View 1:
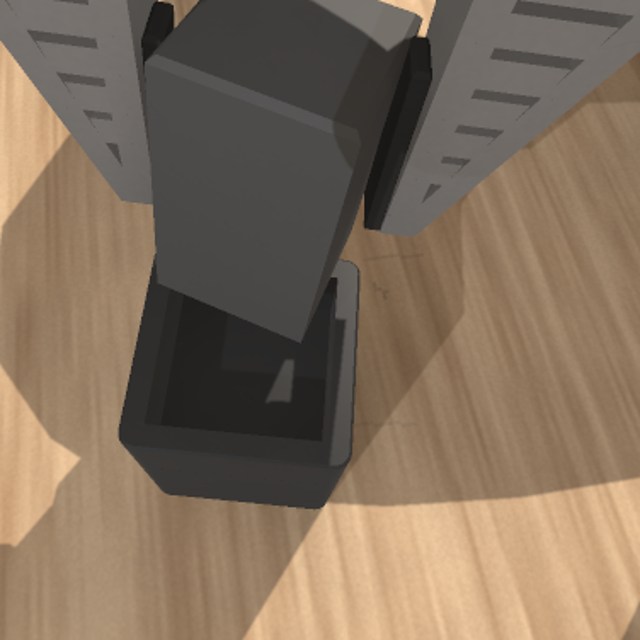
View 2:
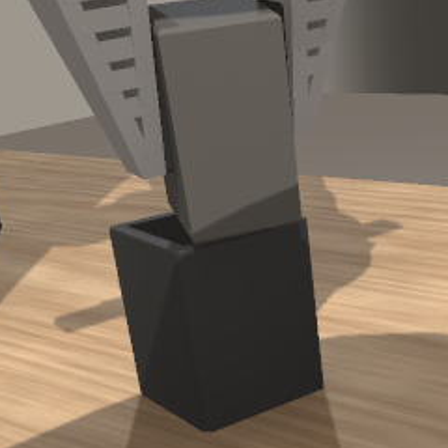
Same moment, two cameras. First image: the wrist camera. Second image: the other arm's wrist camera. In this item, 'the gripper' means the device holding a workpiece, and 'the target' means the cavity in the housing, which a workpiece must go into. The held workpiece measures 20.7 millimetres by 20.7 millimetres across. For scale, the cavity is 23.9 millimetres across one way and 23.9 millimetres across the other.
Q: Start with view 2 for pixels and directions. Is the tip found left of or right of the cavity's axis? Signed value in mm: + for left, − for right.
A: -5.5
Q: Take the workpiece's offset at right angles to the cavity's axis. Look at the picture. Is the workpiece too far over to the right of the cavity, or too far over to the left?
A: right
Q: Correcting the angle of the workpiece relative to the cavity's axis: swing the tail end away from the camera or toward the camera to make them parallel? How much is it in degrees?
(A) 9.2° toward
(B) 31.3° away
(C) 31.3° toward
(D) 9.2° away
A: D
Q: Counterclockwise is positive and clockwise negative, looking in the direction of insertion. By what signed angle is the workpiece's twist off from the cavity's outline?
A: -17.4°
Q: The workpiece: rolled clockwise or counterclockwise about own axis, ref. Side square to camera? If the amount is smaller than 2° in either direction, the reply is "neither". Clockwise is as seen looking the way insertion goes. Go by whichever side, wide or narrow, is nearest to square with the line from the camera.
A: counterclockwise
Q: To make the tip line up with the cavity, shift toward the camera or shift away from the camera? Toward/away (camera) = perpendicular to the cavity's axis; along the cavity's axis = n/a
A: away
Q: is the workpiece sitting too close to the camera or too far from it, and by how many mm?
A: too close to the camera, 10.7 mm
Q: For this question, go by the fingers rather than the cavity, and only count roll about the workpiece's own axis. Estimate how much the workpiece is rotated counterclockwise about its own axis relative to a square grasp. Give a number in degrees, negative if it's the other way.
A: -17.5
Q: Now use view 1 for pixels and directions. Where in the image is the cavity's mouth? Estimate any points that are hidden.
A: (246, 346)
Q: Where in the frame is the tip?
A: (258, 258)
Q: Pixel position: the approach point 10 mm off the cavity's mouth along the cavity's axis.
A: (244, 317)
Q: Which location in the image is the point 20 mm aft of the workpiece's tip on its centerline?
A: (274, 159)
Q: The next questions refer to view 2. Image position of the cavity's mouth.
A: (206, 222)
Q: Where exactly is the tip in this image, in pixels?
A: (233, 214)
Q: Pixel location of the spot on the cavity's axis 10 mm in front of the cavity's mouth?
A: (199, 172)
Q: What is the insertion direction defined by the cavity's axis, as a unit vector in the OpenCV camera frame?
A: [0.07, 0.90, 0.43]
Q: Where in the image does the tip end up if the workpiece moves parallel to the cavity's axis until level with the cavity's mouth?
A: (236, 232)
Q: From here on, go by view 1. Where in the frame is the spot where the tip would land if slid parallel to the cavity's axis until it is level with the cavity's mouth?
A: (258, 270)
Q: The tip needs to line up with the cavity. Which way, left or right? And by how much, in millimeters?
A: 2.2 mm left
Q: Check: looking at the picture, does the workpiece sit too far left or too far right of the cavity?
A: Too far right
